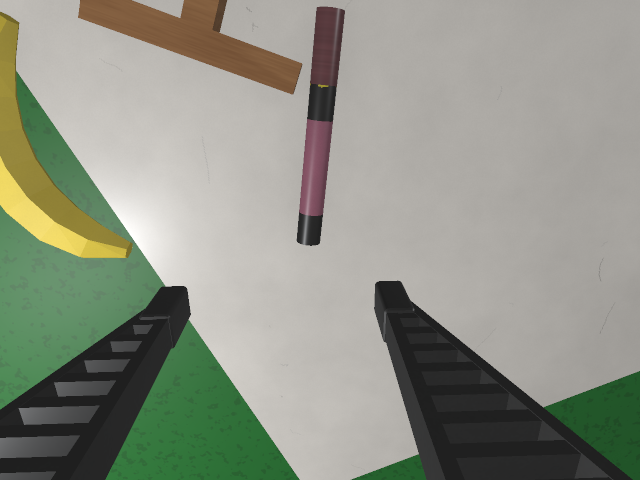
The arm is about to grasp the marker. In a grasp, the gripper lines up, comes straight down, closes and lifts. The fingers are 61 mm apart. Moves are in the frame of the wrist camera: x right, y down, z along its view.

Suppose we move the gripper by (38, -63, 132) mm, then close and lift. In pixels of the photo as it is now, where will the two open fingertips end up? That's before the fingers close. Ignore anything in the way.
(312, 174) and (407, 172)

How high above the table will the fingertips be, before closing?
6 mm

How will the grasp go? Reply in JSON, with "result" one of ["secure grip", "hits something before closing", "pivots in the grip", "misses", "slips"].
{"result": "hits something before closing"}
